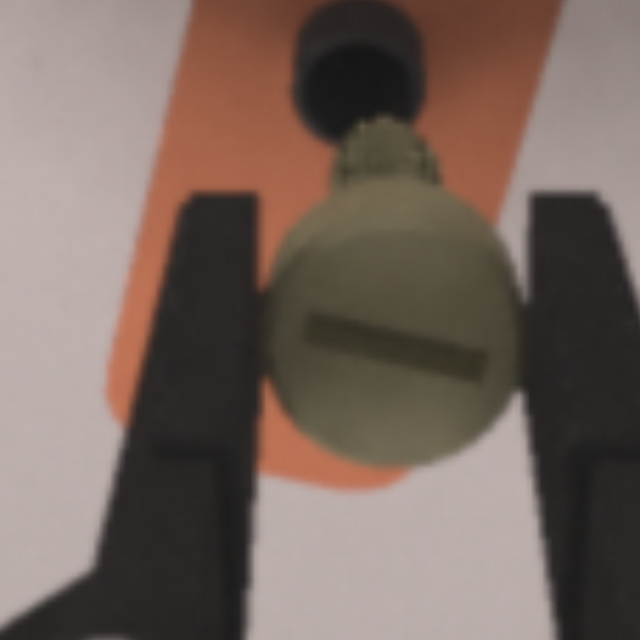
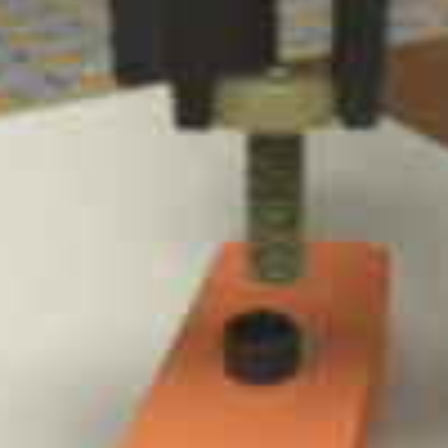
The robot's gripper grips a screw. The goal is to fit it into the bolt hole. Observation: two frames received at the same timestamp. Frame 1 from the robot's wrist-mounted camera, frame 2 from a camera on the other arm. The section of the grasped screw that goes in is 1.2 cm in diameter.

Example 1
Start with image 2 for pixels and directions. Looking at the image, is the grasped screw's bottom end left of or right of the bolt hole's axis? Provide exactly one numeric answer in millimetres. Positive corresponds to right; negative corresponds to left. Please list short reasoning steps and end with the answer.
Tip at (275, 281), bolt hole at (260, 326)
Gap along the axis ≈ 11.4 mm
Pushed straight in, it lands at (276, 333)
Its miss has a component of 15.5 px right
Scale that way ≈ 5.08 px/mm
Offset = 15.5 / 5.08 = 3.1 mm
Answer: 3.1

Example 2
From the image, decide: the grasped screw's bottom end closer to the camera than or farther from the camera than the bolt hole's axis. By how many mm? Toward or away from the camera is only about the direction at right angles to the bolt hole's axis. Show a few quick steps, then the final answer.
Image 2: tip at (275, 281), bolt hole at (260, 326)
Image 1: tip at (384, 173), bolt hole at (358, 94)
Let g be the gap along the axis, d the offset away from image 2's camera, and s the offset to the right in image 2
s ≈ 3.1 mm
In image 2 it looks 8.7 mm out along the axis: 0.87 g + 0.49 d = 8.7
In image 1 it looks 8.1 mm out along the axis: 0.5 g - 0.87 d + 0.03 s = 8.1
Solving: g = 11.5 mm, d = -2.6 mm
Answer: 2.6 mm closer

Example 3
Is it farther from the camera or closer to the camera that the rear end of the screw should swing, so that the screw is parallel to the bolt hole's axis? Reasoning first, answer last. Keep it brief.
If it were straight, the screw would be seen about 63° from end-on
It's seen about 74° from end-on
Its rear end leans 74 - 63 = 11° farther from the camera, so its tip points closer to the camera
Answer: Closer
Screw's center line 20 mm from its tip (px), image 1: (389, 253)
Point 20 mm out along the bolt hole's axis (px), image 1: (356, 195)
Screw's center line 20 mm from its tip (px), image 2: (275, 178)
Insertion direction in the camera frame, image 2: [0.03, 0.88, 0.48]
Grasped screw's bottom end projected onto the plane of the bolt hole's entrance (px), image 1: (384, 116)

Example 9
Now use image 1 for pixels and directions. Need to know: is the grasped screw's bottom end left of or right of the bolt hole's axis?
Right

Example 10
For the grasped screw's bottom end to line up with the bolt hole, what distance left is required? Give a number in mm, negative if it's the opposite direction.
2.9
